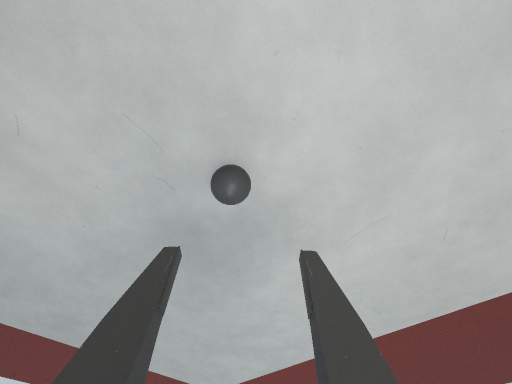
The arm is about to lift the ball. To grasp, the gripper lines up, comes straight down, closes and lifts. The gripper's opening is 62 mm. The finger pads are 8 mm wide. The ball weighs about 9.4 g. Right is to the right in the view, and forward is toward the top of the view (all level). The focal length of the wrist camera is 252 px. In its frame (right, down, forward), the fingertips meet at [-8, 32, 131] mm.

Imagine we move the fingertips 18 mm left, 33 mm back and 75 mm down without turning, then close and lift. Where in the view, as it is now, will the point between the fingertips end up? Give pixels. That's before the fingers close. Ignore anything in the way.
[225, 207]

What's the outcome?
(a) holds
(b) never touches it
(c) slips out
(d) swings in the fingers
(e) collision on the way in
b
